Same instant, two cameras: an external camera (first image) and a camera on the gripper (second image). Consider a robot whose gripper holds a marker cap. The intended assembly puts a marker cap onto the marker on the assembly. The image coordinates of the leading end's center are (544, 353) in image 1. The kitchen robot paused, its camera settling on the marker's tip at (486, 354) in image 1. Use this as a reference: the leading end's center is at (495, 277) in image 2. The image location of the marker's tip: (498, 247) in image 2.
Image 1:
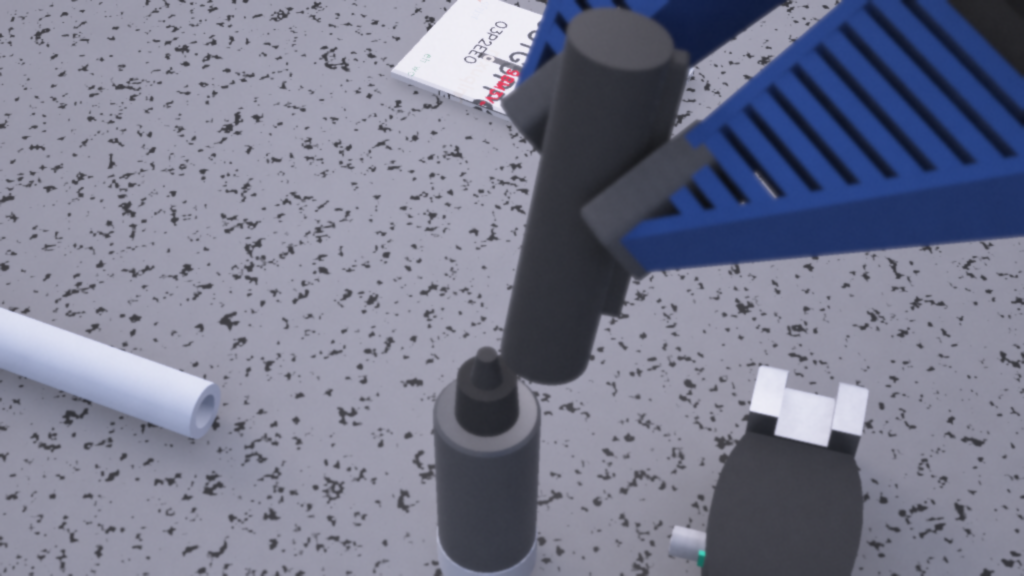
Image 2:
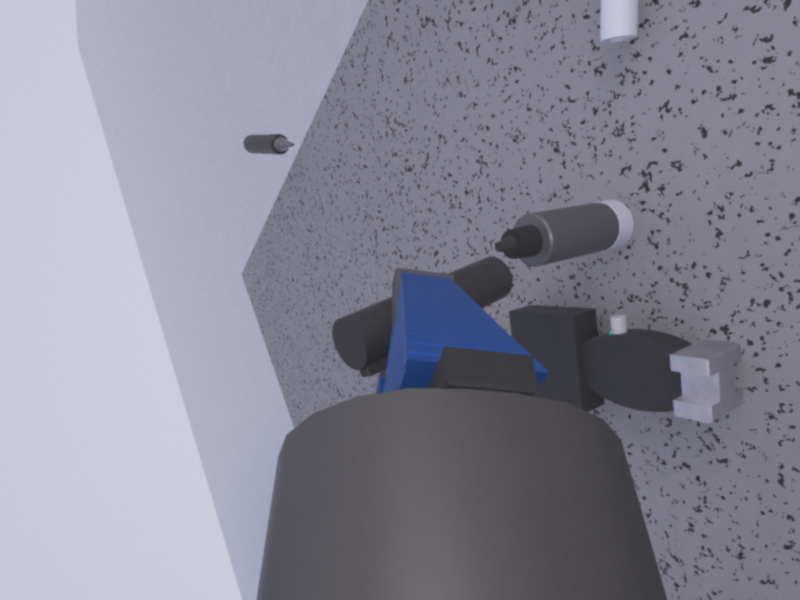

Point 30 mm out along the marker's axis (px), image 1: (486, 202)
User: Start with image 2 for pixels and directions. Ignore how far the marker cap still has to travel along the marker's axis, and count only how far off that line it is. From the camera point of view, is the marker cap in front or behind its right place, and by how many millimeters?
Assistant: Behind, 0.9 mm
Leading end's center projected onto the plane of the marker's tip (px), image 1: (543, 366)
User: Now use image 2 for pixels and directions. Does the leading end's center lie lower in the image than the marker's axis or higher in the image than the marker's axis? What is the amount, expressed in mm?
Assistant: Lower, 8.2 mm
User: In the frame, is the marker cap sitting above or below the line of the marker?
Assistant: Below
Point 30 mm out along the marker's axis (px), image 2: (412, 264)
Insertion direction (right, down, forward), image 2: [0.82, -0.20, 0.53]
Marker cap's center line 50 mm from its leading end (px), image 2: (358, 340)
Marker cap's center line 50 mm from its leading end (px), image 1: (615, 57)
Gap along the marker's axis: 2.7 mm
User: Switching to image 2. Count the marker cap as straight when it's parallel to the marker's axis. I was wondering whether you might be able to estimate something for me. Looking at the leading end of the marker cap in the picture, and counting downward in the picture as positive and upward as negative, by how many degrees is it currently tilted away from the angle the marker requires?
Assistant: -7°
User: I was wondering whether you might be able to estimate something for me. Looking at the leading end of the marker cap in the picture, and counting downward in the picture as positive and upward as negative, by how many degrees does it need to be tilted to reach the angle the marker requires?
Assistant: +7°
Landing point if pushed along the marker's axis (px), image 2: (502, 275)
